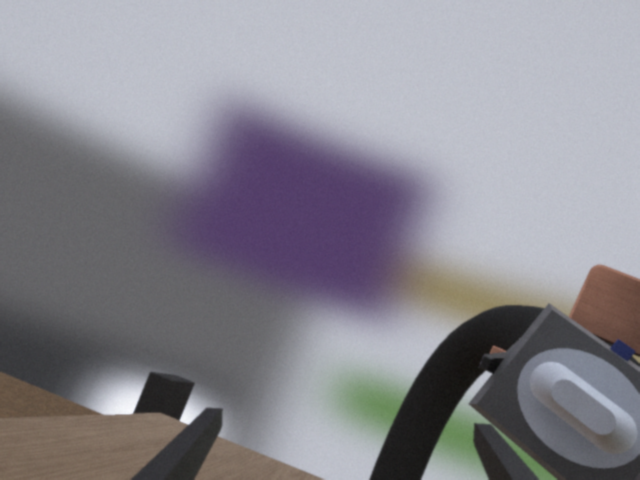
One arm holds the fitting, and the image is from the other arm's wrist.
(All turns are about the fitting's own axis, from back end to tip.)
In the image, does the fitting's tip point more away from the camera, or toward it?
Toward
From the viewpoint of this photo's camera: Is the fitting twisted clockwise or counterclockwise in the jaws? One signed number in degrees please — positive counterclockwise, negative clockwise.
-15
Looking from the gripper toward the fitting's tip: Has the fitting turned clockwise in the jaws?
No
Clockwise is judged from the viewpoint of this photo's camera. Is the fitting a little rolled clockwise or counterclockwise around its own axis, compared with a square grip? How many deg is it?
Clockwise, 15 deg
